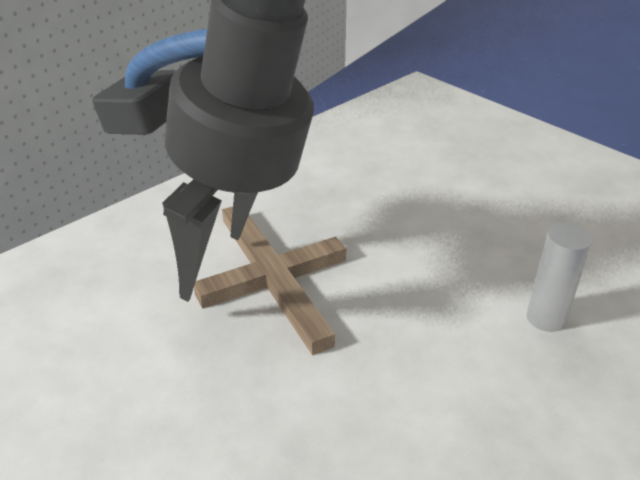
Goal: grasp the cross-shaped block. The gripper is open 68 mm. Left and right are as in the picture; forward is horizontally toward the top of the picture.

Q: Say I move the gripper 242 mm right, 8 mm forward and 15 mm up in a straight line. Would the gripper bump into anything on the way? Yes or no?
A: Yes
